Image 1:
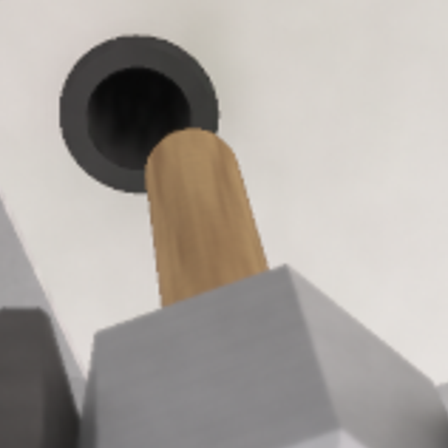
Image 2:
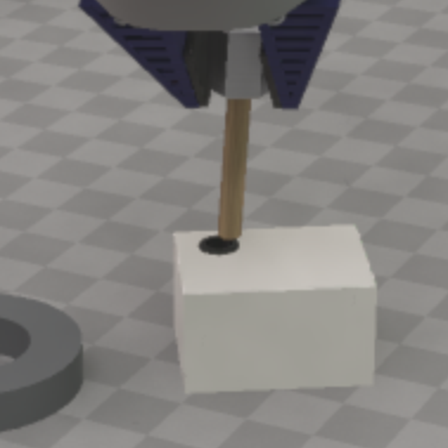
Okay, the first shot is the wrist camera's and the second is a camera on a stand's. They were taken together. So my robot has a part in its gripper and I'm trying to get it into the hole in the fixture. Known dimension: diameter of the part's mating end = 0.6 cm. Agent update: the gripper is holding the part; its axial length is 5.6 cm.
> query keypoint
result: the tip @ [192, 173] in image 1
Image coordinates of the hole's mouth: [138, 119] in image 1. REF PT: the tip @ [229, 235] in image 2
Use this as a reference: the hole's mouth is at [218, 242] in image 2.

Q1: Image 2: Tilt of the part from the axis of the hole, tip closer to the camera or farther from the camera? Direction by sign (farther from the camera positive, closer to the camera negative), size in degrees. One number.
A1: 0
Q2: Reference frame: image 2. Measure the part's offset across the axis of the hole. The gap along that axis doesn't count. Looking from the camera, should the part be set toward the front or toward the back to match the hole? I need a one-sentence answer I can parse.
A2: It should be set toward the back.
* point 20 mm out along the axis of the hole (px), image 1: [128, 225]
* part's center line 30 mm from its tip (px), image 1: [230, 357]
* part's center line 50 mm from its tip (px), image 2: [242, 46]
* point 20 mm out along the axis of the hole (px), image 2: [218, 169]
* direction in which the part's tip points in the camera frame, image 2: [-0.04, 0.88, 0.48]
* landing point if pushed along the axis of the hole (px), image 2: [229, 248]
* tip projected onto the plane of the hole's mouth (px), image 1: [192, 156]
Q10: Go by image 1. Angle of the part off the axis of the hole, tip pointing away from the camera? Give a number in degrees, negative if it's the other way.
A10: 1
